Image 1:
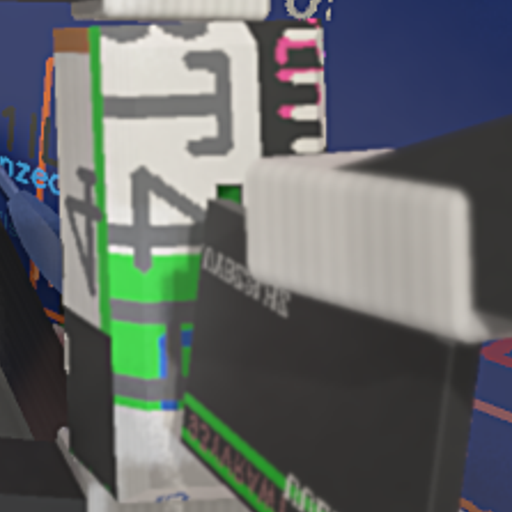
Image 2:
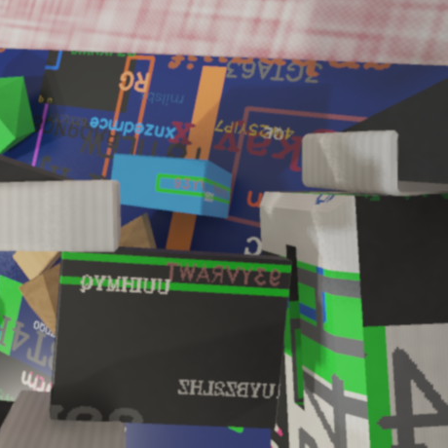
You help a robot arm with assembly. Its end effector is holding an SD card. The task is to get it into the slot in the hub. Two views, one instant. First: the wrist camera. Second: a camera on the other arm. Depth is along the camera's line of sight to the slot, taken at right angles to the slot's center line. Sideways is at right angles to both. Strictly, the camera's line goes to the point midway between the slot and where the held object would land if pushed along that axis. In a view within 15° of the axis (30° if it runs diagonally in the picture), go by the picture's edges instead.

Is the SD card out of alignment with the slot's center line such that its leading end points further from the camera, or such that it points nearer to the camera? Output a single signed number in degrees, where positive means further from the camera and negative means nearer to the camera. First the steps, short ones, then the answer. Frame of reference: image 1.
Leading end at (203,321)
30 mm back along its center line: (426,479)
If it were straight, that would be at (426,439)
The difference has a component of 19.3 px further from the camera
At about 14.75 px/mm, that's 19.3 / 14.75 = 1.3 mm
Its rear end leans asin(1.3 / 30) = 2° that way, so its leading end points nearer to the camera
Answer: -2
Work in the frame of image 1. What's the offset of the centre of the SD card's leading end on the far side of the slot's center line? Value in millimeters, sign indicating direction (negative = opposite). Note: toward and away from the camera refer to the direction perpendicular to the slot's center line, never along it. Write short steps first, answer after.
Image 1: leading end at (203,321), slot at (233,305)
Image 2: leading end at (280,342), slot at (295,325)
Let g be the gap along the axis, d the offset away from image 1's camera, and s the offset downward in image 1
s ≈ 2.7 mm
In image 1 it looks -1.8 mm out along the axis: 0.51 g + 0.86 d - 0.02 s = -1.8
In image 2 it looks 2.3 mm out along the axis: 0.87 g + 0.33 d - 0.36 s = 2.3
Solving: g = 5.8 mm, d = -5.5 mm
Answer: -5.5
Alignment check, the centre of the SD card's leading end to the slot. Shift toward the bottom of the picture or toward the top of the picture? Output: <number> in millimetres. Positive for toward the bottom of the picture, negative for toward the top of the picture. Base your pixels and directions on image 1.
-2.7
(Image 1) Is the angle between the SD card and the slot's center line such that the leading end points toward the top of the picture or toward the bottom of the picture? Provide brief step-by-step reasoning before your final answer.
Leading end at (203,321)
30 mm back along its center line: (426,479)
If it were straight, that would be at (426,439)
The difference has a component of 36.4 px toward the bottom of the picture
At about 14.9 px/mm, that's 36.4 / 14.9 = 2.4 mm
Its rear end leans asin(2.4 / 30) = 5° that way, so its leading end points toward the top of the picture
Answer: up
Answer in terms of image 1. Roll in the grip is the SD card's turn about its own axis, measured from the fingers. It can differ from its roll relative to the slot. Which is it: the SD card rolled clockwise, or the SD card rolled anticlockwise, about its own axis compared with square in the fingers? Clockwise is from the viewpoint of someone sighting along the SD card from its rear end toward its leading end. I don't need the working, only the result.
clockwise
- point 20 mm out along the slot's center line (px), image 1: (362,366)
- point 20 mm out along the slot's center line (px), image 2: (169,330)
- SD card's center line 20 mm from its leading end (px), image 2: (141,334)
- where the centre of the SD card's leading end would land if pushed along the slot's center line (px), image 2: (319,340)
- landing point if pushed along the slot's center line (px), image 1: (174,306)
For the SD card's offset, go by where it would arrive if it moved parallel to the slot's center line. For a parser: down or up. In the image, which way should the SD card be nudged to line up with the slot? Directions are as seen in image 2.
up
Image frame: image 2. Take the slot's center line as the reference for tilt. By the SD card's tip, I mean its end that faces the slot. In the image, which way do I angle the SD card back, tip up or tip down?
Tip up
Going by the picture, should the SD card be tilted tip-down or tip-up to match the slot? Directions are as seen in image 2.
tip-up
